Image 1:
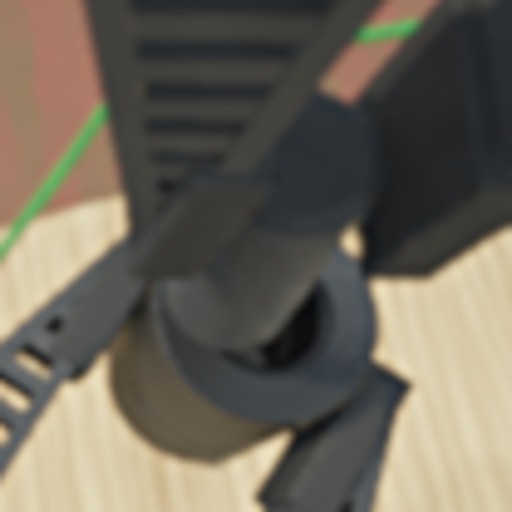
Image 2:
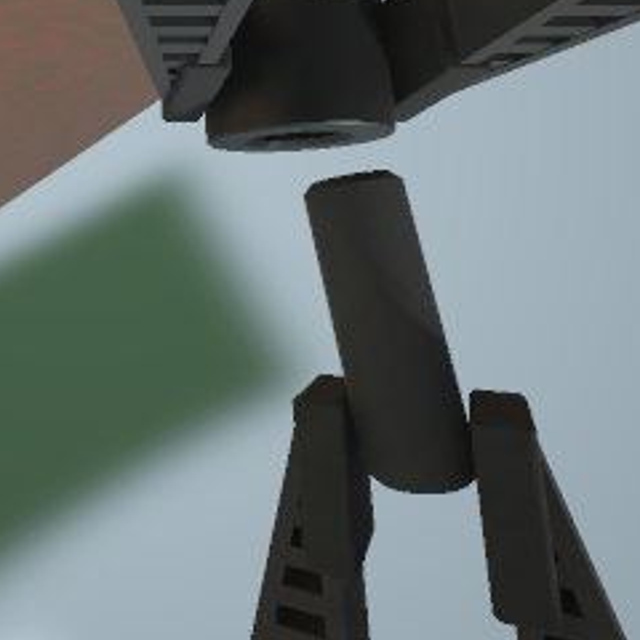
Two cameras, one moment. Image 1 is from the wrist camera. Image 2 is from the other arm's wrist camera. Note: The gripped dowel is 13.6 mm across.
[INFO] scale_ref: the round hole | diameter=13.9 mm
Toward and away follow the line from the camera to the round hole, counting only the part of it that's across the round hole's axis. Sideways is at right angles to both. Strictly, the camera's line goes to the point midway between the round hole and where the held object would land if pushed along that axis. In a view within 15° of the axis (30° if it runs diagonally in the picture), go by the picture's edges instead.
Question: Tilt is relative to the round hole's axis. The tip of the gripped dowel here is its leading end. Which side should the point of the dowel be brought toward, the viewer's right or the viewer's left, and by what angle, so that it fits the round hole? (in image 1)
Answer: The viewer's left, 8°
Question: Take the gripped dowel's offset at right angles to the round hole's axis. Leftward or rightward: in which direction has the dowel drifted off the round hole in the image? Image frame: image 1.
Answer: Leftward
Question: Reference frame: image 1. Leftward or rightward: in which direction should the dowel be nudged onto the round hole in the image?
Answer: Rightward
